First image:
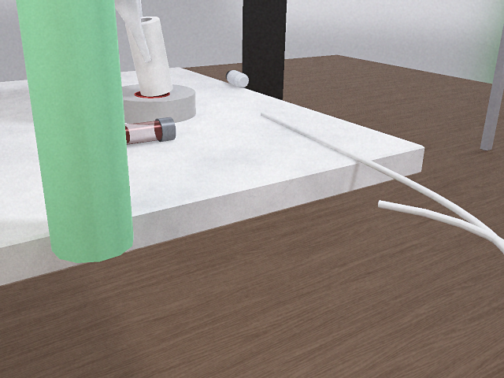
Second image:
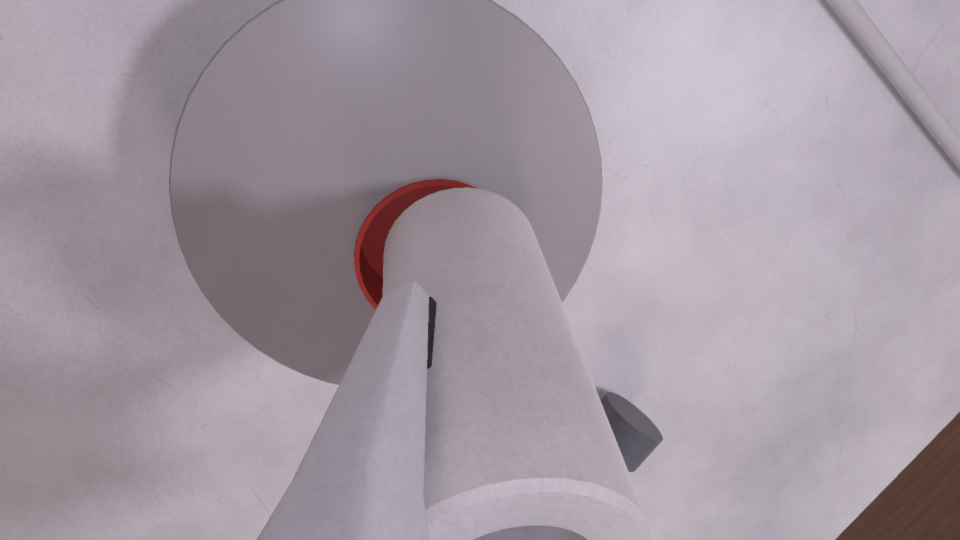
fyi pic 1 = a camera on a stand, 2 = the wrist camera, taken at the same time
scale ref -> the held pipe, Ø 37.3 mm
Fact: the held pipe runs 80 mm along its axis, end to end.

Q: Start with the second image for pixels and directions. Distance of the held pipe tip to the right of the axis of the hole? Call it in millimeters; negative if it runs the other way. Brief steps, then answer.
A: Tip at [461, 257], hole at [437, 260]
Gap along the axis ≈ 3.6 mm
Pushed straight in, it lands at [458, 252]
Its miss has a component of 23.0 px to the right
Scale that way ≈ 4.02 px/mm
Offset = 23.0 / 4.02 = 5.7 mm
Answer: +5.7
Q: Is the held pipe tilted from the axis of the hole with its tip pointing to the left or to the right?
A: Right
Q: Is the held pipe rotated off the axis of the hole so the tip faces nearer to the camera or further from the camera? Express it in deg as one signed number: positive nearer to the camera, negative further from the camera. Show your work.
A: Tip at [461, 257]
50 mm back along its center line: [488, 410]
If it were straight, that would be at [509, 368]
The difference has a component of 34.0 px further from the camera
At about 4.75 px/mm, that's 34.0 / 4.75 = 7.2 mm
Its back end leans asin(7.2 / 50) = 8° that way, so its tip points nearer to the camera
Answer: +8
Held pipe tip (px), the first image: [156, 90]
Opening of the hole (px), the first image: [152, 93]
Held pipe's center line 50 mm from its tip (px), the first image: [147, 47]
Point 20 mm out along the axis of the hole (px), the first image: [151, 76]
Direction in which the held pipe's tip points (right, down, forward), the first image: [0.11, 0.86, 0.49]
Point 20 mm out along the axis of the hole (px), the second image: [448, 294]
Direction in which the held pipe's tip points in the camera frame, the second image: [-0.12, -0.56, 0.82]
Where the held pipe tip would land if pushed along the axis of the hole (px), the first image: [157, 93]
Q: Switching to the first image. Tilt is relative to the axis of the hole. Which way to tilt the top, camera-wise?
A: Away from the camera.
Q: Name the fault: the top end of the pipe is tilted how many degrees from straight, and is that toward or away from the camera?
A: 6 degrees toward the camera
